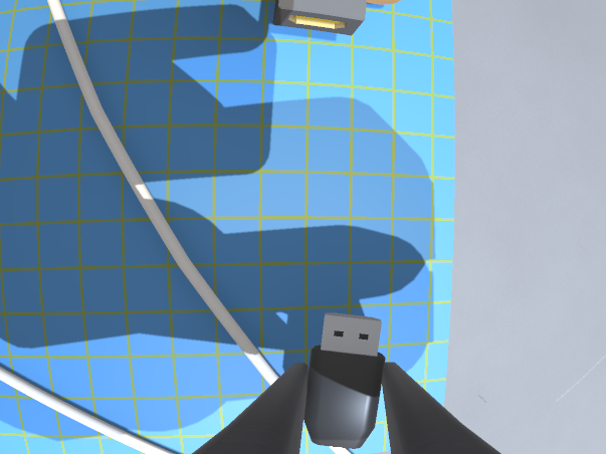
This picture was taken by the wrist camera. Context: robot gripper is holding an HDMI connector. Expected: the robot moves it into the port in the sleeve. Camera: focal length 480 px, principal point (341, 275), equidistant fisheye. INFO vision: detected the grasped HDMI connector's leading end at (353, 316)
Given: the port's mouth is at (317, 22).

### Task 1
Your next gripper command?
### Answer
Tilt the HDMI connector's tail end 3° to the right, pivoting on its tip. Roll it 14° clockwise, as seen from its tail end. Shift the HDMI connector 14.2 mm to the left. Then slide it straight in.
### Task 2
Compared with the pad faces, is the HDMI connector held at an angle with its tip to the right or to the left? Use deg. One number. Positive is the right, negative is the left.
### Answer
7
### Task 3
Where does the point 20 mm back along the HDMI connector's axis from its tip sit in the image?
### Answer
(343, 392)
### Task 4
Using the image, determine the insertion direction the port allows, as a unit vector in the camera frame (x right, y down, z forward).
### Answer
[0.07, -0.99, -0.12]
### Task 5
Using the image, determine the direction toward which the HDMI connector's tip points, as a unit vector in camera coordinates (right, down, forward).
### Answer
[0.12, -0.99, -0.11]
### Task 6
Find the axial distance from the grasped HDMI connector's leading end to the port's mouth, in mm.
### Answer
73.4 mm
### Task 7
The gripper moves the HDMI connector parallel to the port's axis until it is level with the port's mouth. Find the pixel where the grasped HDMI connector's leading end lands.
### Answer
(373, 26)
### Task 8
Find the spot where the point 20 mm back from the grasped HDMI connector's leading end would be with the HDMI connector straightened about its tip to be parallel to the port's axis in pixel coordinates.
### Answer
(347, 392)
